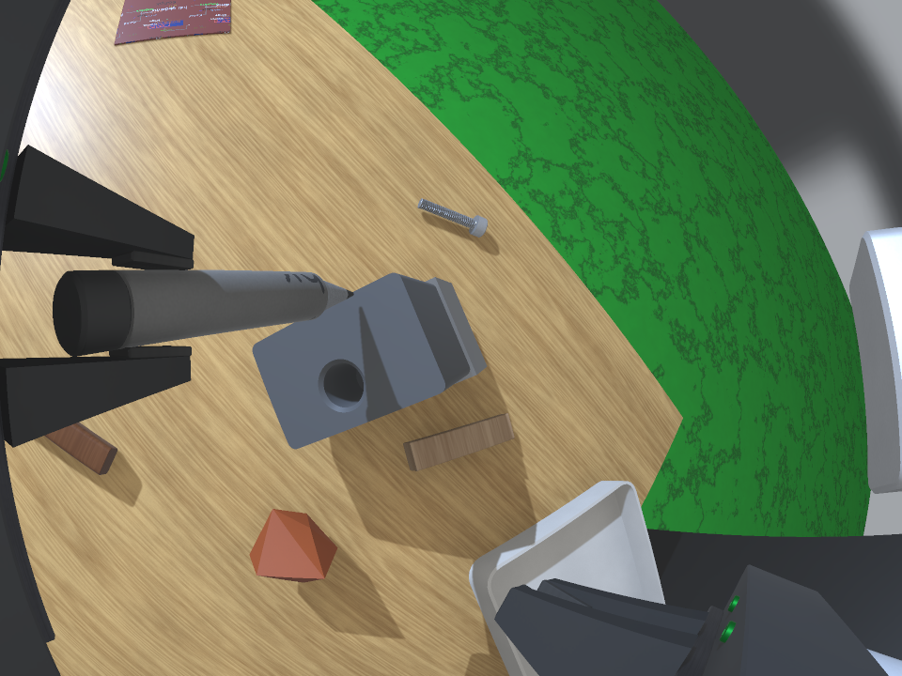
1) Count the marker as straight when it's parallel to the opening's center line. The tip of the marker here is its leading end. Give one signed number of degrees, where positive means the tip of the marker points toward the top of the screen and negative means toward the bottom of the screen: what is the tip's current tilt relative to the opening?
4
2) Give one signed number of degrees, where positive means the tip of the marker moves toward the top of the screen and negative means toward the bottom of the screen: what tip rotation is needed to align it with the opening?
-4
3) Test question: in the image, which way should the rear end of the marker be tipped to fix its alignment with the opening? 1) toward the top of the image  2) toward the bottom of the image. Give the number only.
1
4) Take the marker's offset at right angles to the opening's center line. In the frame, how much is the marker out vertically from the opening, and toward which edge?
38.4 mm, toward the top edge
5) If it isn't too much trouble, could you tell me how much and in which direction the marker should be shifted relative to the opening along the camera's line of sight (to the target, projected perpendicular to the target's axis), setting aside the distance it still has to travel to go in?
12.1 mm away from the camera
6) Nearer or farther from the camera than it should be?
nearer
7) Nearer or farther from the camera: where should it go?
farther
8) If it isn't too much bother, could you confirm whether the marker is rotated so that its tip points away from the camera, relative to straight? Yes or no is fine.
No
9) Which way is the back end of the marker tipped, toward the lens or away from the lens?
Away from the lens
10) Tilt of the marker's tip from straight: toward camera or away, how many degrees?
Toward, 4°
